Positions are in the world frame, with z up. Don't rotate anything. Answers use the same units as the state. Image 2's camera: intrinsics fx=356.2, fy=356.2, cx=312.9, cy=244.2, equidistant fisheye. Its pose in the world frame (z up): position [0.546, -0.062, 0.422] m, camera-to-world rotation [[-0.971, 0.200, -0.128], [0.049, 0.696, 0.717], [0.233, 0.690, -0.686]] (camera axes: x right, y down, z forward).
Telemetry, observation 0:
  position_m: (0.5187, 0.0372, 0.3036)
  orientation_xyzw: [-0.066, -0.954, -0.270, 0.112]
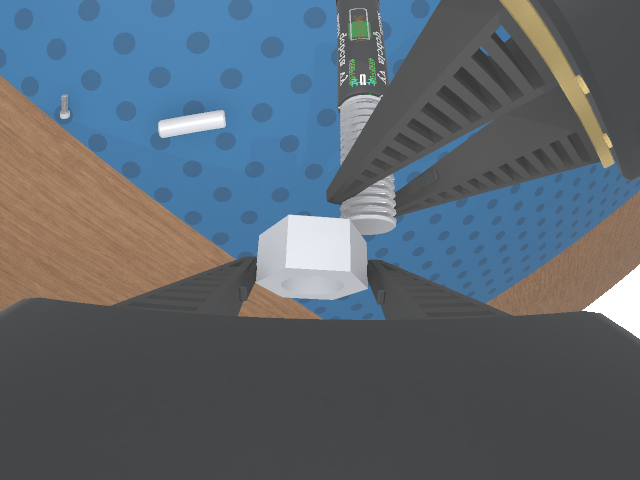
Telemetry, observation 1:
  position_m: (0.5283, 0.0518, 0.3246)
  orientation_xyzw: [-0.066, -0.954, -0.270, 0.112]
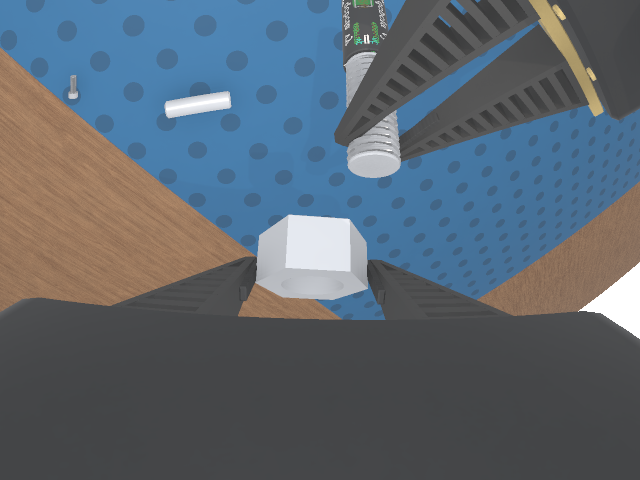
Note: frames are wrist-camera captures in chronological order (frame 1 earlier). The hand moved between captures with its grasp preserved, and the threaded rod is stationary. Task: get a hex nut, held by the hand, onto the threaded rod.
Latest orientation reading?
[-0.066, -0.954, -0.270, 0.112]
